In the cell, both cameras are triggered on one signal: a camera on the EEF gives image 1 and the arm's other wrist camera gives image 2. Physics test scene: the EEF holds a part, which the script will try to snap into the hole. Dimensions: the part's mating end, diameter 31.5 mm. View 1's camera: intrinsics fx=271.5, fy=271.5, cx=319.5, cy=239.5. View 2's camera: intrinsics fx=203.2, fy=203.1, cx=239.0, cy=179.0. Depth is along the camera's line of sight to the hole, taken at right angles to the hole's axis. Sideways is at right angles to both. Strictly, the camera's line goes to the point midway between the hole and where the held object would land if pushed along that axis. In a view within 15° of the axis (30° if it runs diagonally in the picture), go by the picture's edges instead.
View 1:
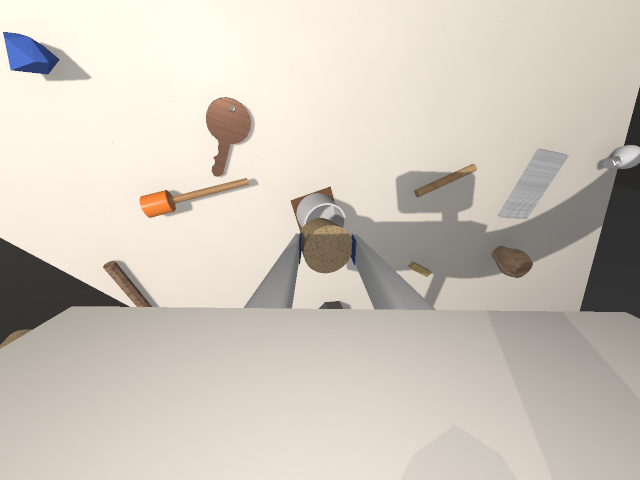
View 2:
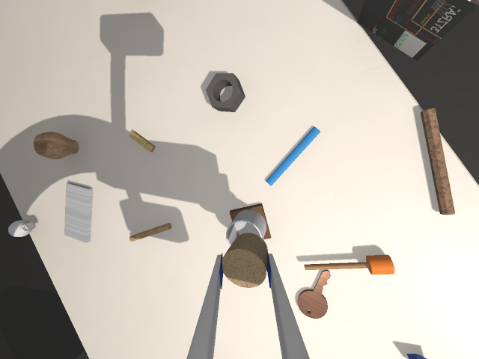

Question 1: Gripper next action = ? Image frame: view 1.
Tilt the part's tail end 5° down in the image, pivoting on its leading end. Shift the part 11 mm right and 1 mm up in the image. Then guide it straight in.

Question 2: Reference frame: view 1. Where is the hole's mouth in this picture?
[325, 224]

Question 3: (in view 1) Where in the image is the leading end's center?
[318, 237]

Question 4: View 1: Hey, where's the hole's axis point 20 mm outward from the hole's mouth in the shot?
[333, 234]

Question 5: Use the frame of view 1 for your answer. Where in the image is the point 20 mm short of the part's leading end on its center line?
[326, 247]

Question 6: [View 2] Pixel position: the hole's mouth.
[243, 237]

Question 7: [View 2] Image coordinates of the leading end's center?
[250, 248]

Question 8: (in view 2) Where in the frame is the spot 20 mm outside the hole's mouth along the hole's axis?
[237, 248]

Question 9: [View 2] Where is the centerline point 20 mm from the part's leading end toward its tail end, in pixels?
[244, 264]

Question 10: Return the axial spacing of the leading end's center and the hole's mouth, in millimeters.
19 mm

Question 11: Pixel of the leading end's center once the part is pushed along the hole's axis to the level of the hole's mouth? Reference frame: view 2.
[254, 237]

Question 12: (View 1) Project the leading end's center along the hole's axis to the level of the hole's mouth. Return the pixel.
[312, 226]

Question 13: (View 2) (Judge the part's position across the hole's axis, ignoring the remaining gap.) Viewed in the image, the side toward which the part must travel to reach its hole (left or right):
Left

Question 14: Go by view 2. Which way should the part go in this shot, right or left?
It should go left.
